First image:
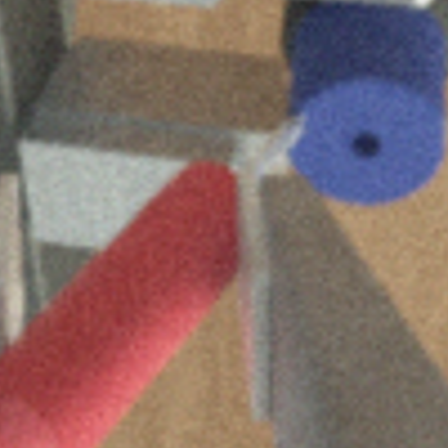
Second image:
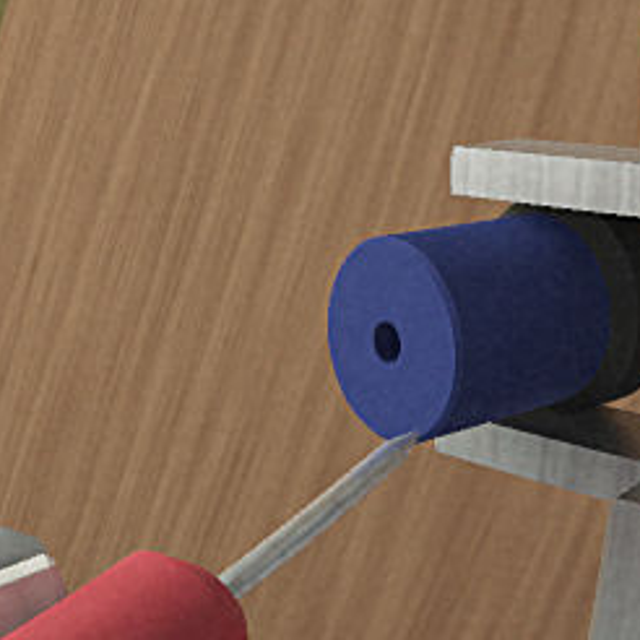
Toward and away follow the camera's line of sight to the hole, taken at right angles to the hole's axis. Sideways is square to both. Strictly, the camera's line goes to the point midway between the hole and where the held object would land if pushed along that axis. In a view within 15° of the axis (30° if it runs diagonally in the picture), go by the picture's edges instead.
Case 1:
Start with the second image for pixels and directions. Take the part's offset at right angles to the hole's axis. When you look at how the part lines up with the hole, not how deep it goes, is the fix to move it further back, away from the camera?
Yes
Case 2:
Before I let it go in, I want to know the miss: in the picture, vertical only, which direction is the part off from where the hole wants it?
Down
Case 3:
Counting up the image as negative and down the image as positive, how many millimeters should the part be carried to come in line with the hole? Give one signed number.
-6.7 mm
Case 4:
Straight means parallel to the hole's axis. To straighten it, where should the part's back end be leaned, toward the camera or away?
It should be leaned away from the camera.
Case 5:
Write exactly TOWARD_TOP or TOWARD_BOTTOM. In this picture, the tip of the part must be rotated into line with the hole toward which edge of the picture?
TOWARD_BOTTOM
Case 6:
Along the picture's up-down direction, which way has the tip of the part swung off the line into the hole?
Upward
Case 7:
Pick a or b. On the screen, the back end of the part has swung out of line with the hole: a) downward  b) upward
a
